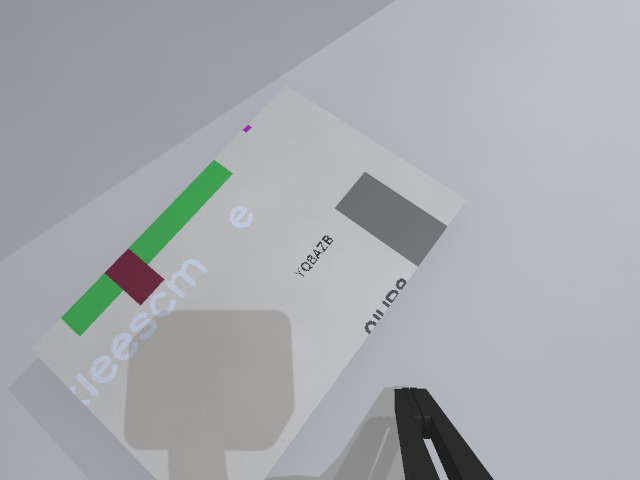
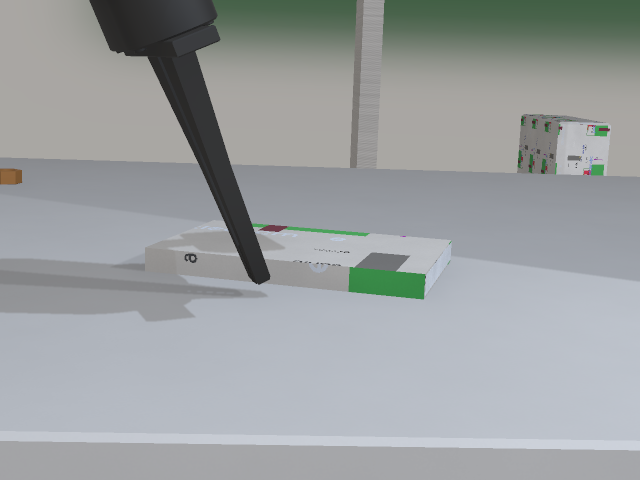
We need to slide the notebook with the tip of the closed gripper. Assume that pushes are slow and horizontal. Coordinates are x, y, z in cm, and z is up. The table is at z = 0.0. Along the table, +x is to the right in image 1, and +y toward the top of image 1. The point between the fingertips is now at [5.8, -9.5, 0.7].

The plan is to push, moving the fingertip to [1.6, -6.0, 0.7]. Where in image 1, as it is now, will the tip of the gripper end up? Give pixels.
[283, 289]

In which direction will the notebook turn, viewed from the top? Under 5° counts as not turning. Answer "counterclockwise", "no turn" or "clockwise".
no turn
